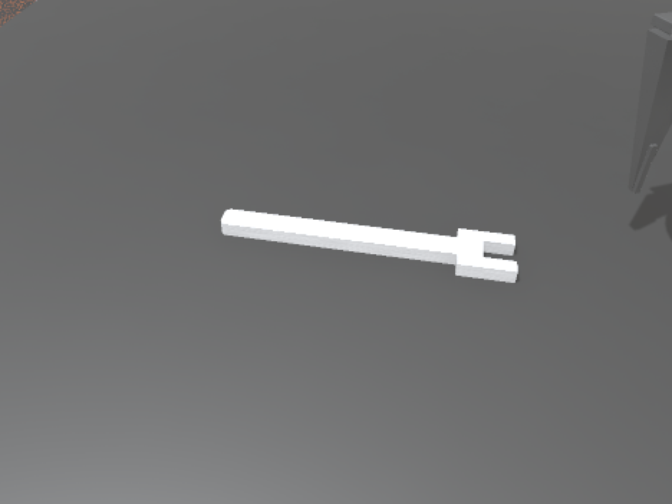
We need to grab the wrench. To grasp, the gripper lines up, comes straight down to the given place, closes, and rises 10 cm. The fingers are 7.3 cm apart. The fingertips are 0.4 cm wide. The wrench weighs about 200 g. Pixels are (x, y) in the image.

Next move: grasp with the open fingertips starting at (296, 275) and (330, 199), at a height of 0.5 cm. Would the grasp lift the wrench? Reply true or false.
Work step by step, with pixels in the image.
Way in: clear.
The fingers overlap it by 0.4 cm from their tips.
Width at the pads: 1.4 cm
Once gripped, the pads press on it about 5° from head-on.
Weight: about 200 g
Center of mass: (379, 241), 3.9 cm horizontally from the middle of where it's gripped
The pads can hold that.
Answer: true
